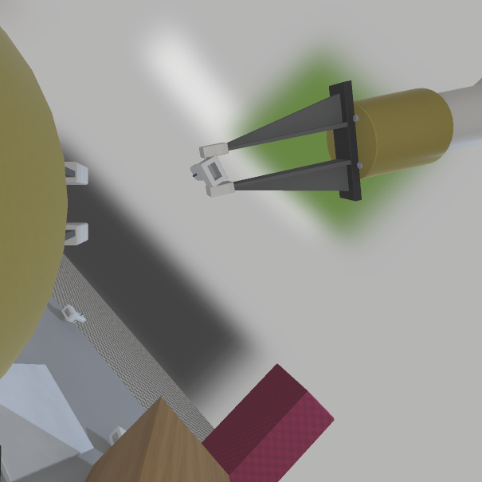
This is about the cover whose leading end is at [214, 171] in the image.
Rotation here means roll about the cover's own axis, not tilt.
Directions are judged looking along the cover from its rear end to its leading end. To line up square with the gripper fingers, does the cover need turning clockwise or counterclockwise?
Counterclockwise
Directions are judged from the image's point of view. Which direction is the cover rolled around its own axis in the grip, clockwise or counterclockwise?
Counterclockwise
